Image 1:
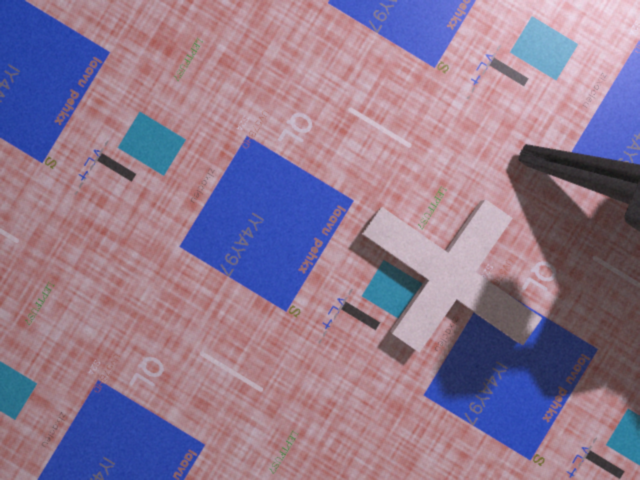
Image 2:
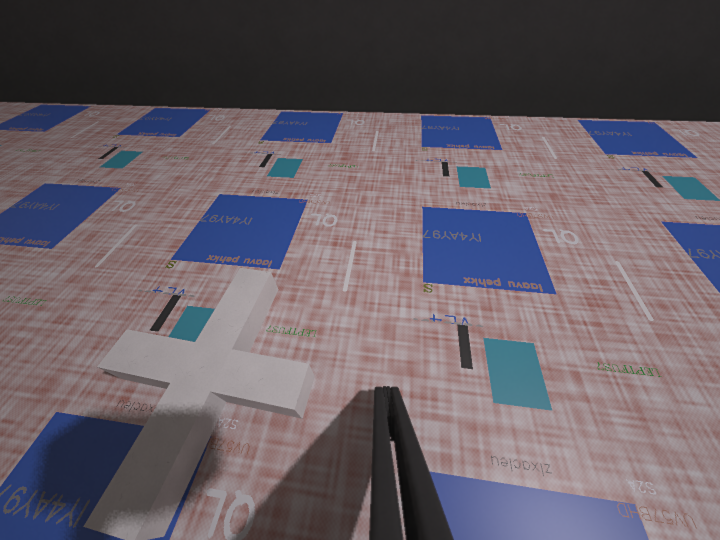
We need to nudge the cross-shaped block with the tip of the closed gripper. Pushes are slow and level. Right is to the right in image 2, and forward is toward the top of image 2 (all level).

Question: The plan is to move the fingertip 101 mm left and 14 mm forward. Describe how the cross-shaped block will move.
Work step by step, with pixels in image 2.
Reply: The push goes from [386, 396] to [209, 372].
In image 2, it goes mostly left.
The center of mass is at [210, 371].
The push's line passes through the center of mass.
Pushing left, through the center of mass, slides it with almost no turn.
Answer: It slides along with almost no turn.
